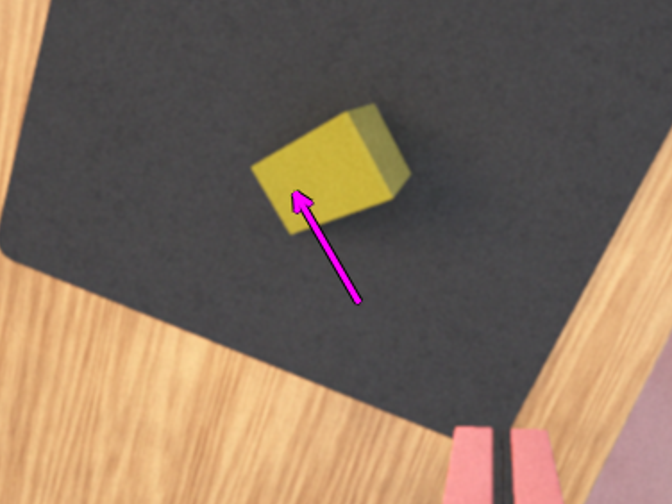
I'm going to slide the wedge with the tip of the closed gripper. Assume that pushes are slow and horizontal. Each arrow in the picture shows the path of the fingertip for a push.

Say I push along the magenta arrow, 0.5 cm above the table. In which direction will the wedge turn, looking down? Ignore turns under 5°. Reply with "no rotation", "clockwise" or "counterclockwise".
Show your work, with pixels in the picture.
The push goes from (358, 301) to (296, 194).
In the picture, it goes mostly up.
The center of mass is at (340, 167). Projected to the push's height, it's at (346, 162).
The push's line passes left of the center of mass.
Pushing up, left of the center of mass, turns it clockwise.
Answer: clockwise
